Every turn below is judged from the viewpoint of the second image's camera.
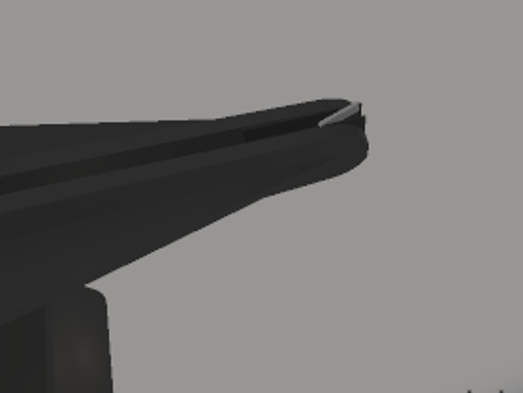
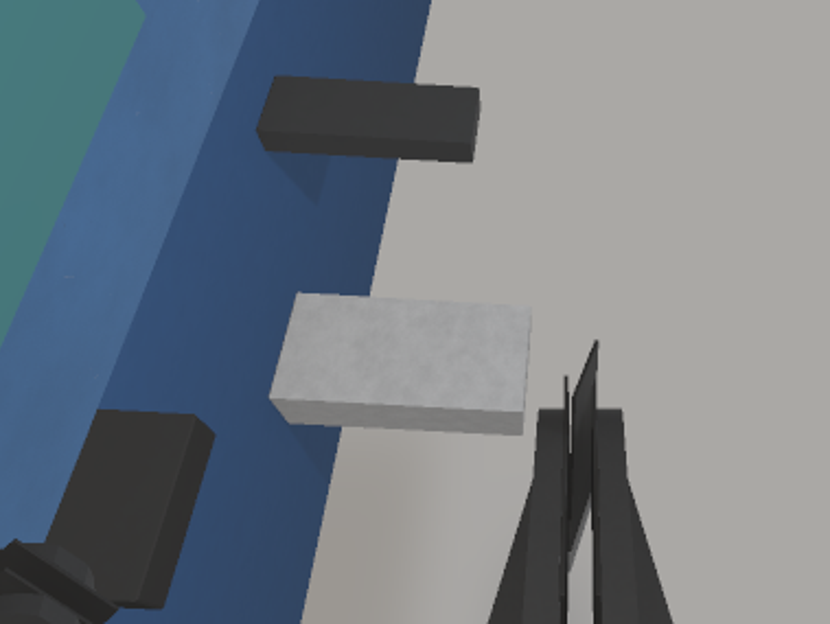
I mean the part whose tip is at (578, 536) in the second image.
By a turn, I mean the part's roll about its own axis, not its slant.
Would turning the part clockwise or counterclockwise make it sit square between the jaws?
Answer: Counterclockwise
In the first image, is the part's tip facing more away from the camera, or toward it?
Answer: Toward
